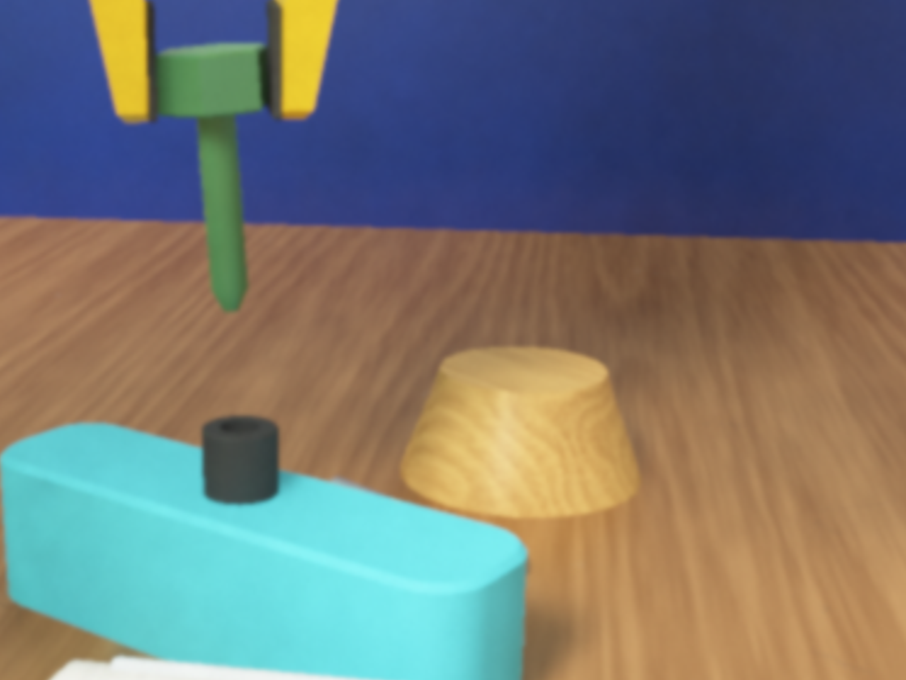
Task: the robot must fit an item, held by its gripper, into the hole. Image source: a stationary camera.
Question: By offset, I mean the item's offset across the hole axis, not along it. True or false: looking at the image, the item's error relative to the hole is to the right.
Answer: False

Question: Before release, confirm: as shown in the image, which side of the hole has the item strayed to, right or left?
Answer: Left

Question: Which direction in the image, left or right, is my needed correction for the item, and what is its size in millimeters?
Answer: Right, 1.2 mm

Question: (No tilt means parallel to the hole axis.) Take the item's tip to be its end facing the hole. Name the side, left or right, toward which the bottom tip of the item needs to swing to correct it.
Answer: left

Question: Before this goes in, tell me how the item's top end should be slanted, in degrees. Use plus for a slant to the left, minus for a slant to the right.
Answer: -3°
